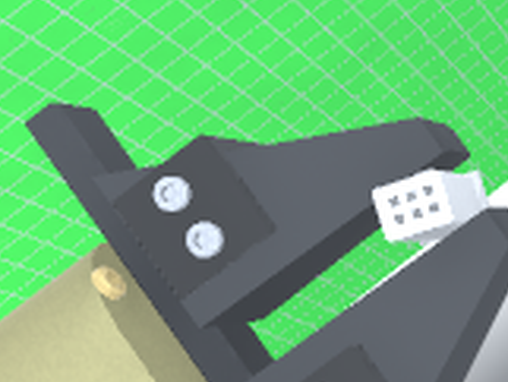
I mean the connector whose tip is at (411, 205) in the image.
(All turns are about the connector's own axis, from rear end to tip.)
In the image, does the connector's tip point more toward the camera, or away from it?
toward
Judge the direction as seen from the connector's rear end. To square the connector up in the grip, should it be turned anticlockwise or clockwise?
clockwise
